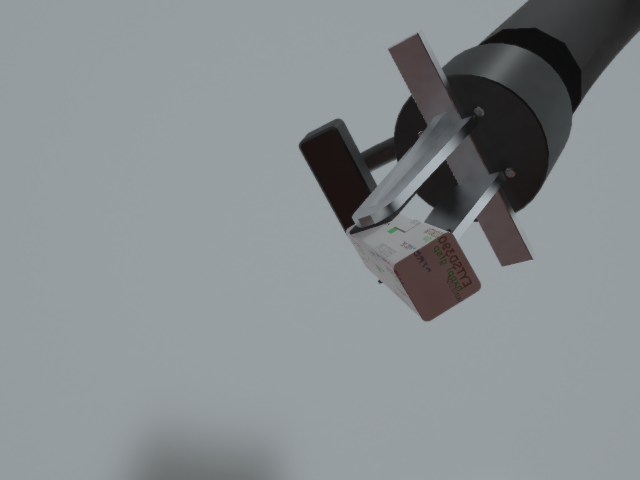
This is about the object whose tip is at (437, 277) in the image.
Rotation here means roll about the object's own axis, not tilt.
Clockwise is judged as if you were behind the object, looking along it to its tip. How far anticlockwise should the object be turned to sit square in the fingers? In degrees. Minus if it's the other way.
0.2
